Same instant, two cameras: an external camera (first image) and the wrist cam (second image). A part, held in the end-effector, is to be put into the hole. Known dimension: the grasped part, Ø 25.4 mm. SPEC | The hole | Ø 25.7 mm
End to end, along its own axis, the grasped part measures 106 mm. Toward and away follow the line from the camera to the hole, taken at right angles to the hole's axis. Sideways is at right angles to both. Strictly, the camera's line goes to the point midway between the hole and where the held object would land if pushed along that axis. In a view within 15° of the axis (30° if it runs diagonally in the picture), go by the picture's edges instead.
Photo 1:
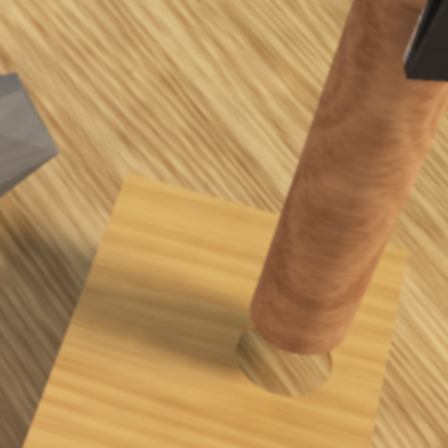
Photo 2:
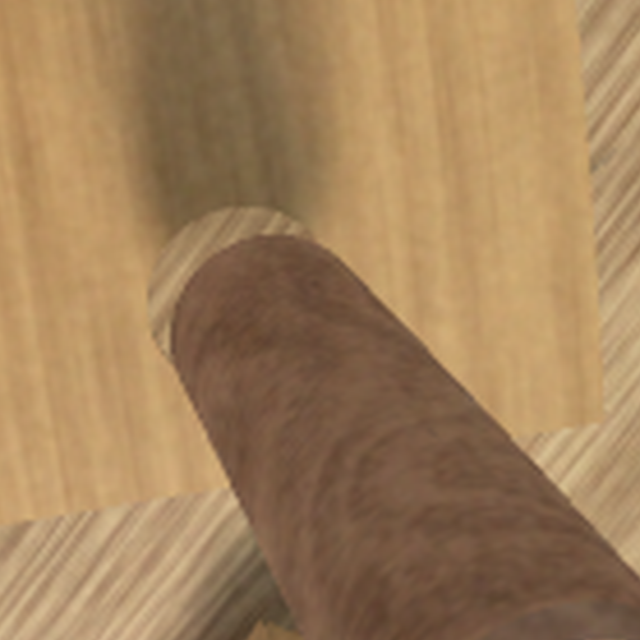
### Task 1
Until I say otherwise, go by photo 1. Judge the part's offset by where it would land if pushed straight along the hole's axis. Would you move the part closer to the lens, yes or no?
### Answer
Yes
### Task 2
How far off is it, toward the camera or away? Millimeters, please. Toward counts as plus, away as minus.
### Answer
-1.2 mm
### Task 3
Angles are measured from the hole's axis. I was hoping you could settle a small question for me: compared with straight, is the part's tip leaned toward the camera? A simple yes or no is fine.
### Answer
Yes
